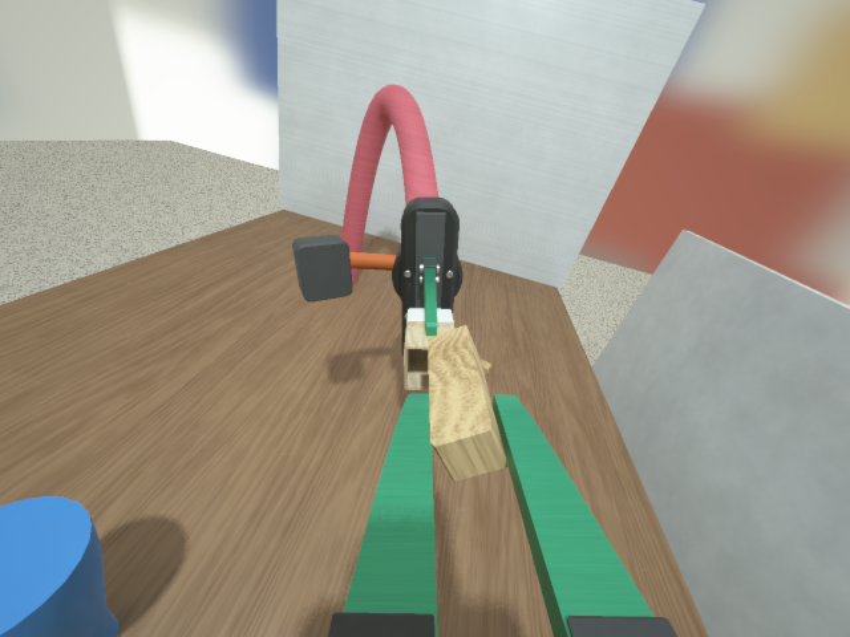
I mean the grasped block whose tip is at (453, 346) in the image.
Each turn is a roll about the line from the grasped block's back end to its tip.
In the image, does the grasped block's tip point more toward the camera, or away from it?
Away
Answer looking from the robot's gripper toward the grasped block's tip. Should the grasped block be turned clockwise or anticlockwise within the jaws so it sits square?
Clockwise
